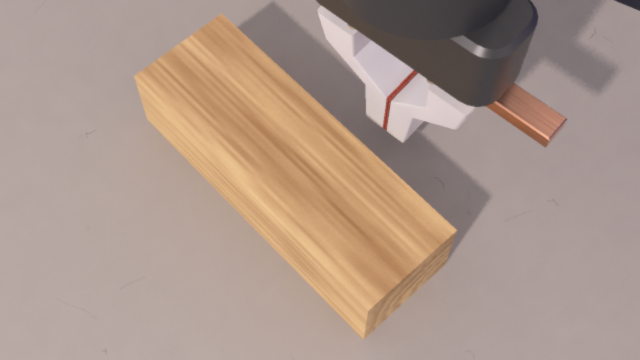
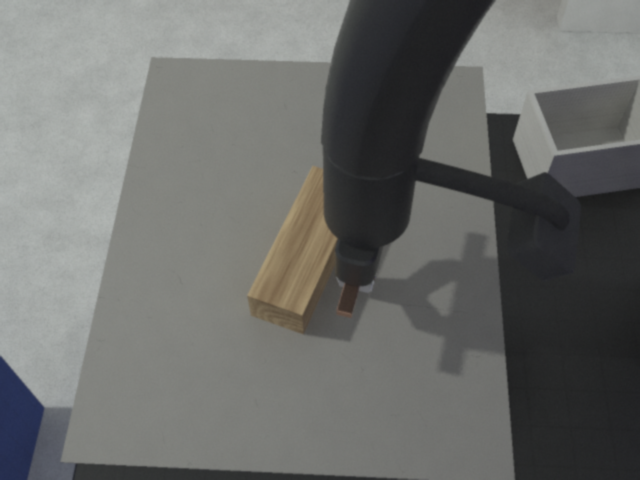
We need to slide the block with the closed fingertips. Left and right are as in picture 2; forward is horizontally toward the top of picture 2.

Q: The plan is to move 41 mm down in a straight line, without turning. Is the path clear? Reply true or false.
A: false
